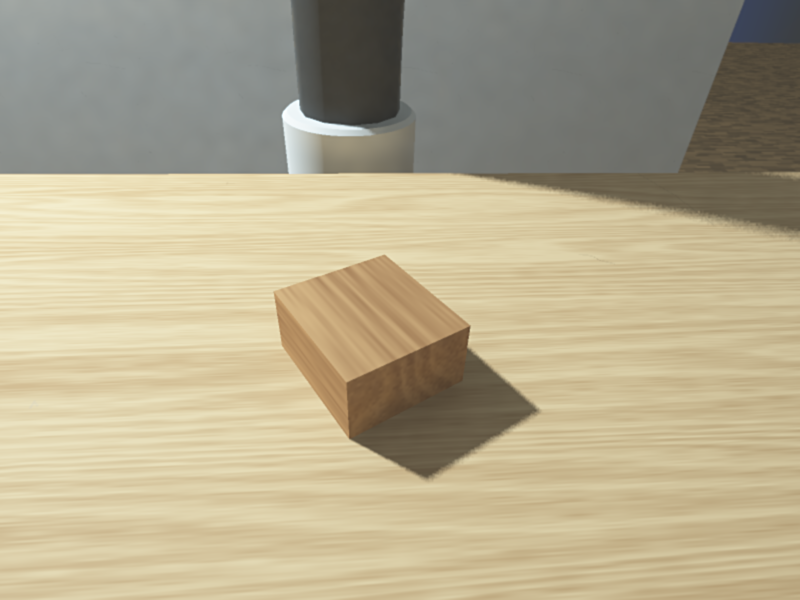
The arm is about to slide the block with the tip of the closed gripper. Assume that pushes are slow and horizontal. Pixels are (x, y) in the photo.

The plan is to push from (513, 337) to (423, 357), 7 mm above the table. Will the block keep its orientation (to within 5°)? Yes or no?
No
